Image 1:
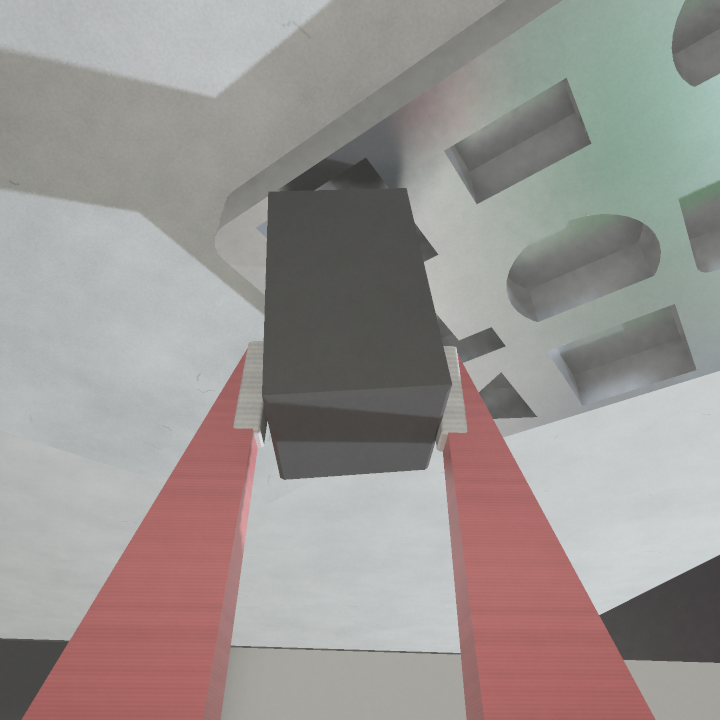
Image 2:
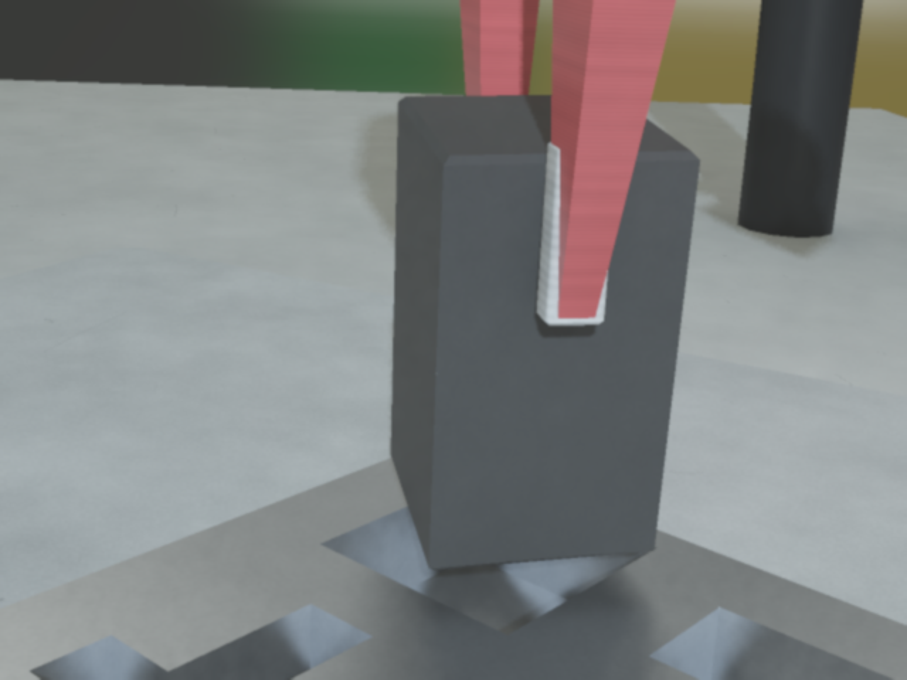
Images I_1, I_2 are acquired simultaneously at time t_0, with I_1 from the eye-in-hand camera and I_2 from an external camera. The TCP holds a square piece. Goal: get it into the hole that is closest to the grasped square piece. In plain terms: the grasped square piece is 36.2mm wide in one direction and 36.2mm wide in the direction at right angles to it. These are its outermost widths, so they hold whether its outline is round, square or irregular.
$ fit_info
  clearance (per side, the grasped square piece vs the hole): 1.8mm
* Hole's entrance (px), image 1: (349, 241)
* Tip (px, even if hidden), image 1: (338, 241)
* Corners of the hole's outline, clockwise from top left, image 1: (255, 227), (366, 157), (438, 254), (336, 305)
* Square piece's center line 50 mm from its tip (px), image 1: (351, 382)
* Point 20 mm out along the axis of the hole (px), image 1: (347, 287)
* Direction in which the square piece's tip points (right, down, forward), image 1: [-0.09, -0.79, 0.60]
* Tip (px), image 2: (514, 504)
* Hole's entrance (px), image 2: (490, 545)
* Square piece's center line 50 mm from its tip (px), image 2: (533, 220)
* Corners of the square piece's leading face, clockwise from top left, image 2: (397, 462), (582, 449), (645, 552), (434, 570)
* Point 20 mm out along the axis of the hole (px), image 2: (496, 434)
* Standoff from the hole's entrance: 5.8 mm
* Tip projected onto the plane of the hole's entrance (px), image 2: (512, 535)
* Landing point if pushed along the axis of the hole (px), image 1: (339, 228)
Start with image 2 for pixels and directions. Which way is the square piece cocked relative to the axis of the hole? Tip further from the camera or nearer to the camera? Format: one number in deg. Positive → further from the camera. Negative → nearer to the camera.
6
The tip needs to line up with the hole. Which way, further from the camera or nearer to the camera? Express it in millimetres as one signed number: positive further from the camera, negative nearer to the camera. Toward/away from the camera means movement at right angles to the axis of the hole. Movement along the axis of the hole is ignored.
-4.3
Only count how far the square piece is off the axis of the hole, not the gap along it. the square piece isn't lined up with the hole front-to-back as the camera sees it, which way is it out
back, away from the camera
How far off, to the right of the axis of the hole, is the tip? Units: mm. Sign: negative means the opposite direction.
3.6
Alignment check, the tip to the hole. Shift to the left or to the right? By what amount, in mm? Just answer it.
Left, 3.6 mm
